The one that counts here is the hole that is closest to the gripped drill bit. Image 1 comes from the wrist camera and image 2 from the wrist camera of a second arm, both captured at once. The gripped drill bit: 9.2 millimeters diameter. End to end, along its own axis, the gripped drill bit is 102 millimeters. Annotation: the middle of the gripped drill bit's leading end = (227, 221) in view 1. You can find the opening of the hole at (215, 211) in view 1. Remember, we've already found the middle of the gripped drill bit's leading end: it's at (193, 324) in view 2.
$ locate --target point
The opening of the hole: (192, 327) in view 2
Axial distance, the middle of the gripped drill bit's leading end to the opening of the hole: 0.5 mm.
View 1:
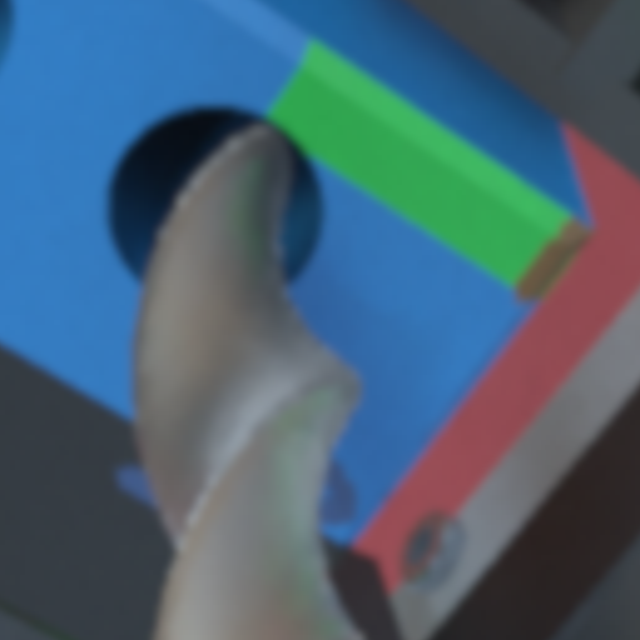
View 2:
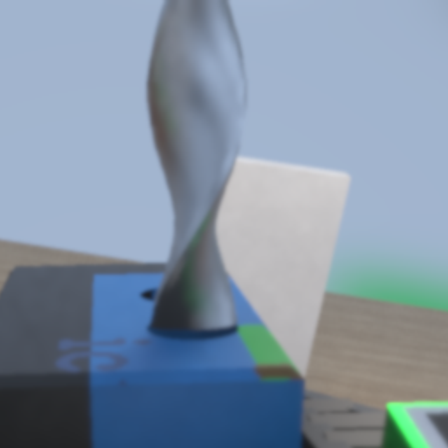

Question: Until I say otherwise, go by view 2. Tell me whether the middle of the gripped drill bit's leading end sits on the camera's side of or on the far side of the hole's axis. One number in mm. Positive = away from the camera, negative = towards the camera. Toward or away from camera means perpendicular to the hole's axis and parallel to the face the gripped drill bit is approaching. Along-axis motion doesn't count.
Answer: -0.5
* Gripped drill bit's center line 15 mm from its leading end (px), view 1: (247, 391)
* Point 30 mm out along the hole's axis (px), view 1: (257, 581)
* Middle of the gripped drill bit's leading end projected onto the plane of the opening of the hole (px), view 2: (193, 329)
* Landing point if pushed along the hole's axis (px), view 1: (226, 216)
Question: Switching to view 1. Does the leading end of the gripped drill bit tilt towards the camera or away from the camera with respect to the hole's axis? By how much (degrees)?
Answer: 0 degrees
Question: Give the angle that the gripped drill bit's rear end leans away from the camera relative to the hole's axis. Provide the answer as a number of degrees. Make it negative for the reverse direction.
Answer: 0
